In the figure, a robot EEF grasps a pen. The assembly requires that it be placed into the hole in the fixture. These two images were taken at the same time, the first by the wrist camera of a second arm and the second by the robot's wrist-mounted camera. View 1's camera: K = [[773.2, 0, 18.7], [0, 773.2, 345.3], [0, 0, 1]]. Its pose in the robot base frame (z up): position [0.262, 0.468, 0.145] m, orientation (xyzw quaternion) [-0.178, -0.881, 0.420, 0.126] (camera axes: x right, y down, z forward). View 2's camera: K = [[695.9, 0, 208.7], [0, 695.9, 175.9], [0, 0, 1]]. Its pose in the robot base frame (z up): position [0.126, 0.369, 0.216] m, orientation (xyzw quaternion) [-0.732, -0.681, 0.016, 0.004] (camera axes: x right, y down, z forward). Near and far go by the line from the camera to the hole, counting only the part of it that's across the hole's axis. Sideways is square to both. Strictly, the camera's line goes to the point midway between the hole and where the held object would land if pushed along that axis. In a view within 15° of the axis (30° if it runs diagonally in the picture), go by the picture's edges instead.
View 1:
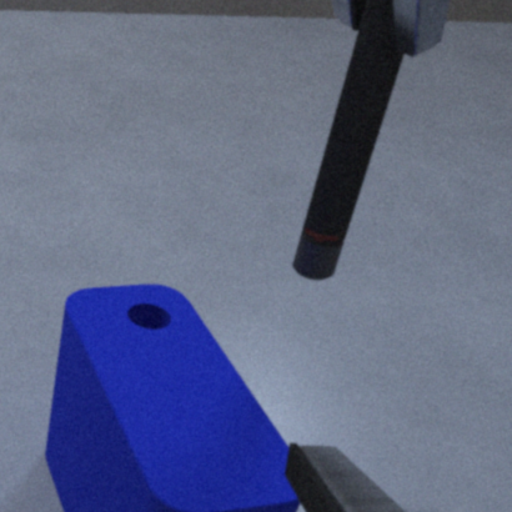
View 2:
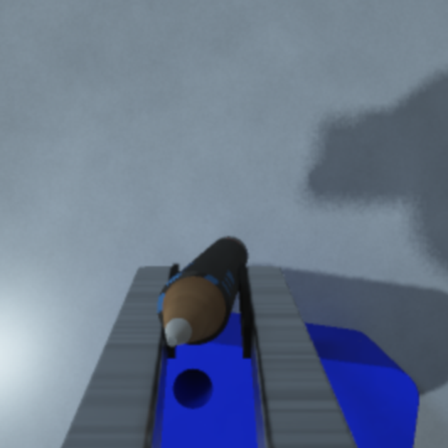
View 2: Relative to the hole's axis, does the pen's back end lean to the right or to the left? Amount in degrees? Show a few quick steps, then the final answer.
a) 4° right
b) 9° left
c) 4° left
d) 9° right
Leading end at (229, 255)
50 mm back along its center line: (210, 282)
If it were straight, that would be at (232, 283)
The difference has a component of 21.7 px to the left
At about 6.54 px/mm, that's 21.7 / 6.54 = 3.3 mm
Its back end leans asin(3.3 / 50) = 4° that way, so its leading end points to the right
Answer: c
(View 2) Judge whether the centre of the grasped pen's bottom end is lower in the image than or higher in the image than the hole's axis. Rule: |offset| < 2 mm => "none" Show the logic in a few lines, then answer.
Leading end at (229, 255), hole at (192, 388)
Gap along the axis ≈ 11.4 mm
Pushed straight in, it lands at (228, 251)
Its miss has a component of 137.5 px toward the top of the picture
Scale that way ≈ 4.18 px/mm
Offset = 137.5 / 4.18 = 32.9 mm
Answer: Higher
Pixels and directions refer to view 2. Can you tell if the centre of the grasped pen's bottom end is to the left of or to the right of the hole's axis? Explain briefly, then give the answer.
Leading end at (229, 255), hole at (192, 388)
Gap along the axis ≈ 11.4 mm
Pushed straight in, it lands at (228, 251)
Its miss has a component of 35.6 px to the right
Scale that way ≈ 4.16 px/mm
Offset = 35.6 / 4.16 = 8.6 mm
Answer: Right
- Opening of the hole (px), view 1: (149, 316)
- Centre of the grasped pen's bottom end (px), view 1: (311, 272)
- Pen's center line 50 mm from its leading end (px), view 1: (385, 27)
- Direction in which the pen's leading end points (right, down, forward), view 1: [-0.05, 0.82, 0.57]
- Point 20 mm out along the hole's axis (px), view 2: (188, 414)
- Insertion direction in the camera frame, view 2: [0.02, 0.03, 1.00]
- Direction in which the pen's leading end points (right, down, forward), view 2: [0.08, 0.03, 1.00]
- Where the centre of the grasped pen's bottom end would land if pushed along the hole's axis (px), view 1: (296, 315)
